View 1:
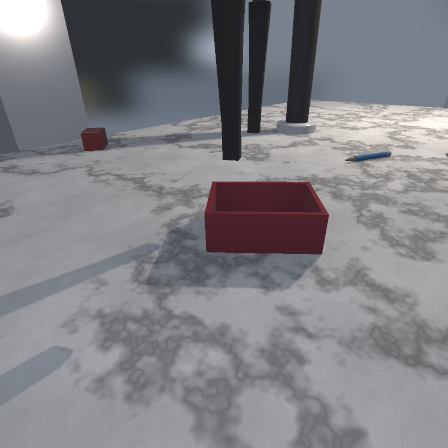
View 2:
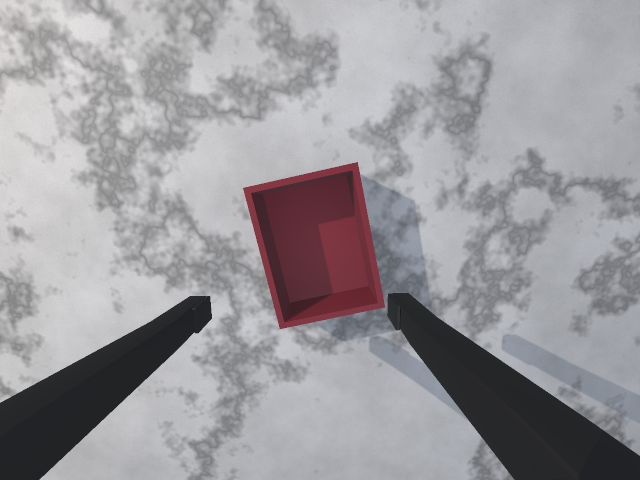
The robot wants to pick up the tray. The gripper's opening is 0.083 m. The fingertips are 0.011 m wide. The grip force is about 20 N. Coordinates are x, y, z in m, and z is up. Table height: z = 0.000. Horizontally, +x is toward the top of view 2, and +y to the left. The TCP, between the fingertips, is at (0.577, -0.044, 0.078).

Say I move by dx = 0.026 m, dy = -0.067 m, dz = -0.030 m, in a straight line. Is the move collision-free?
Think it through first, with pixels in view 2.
Path of the gripper's tip: (299, 305) to (419, 241)
Height above the table: 0.078 m to 0.048 m
Nothing is in the way.
Answer: Yes
